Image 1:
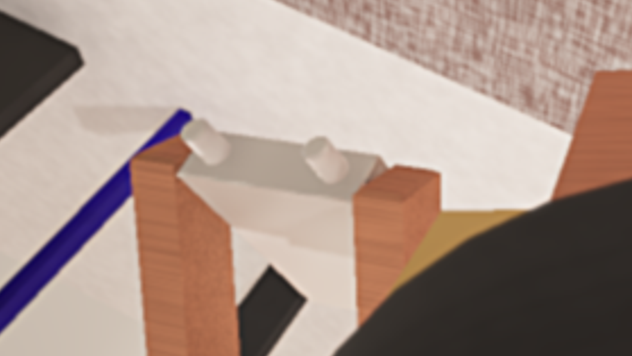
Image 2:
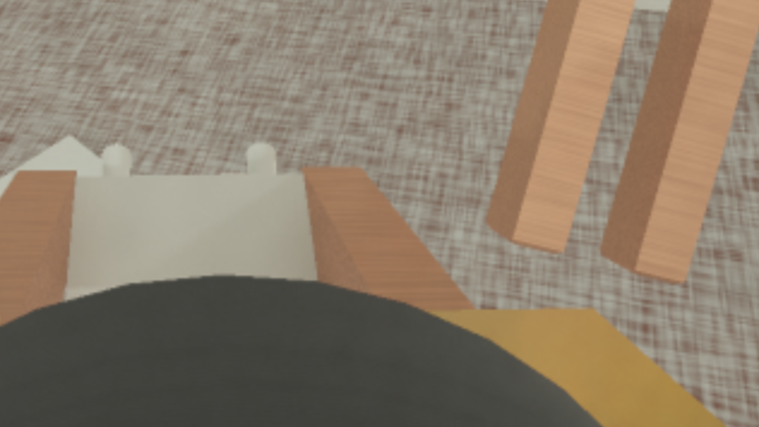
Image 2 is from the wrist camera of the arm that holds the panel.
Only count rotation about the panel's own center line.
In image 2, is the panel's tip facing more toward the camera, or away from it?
Away
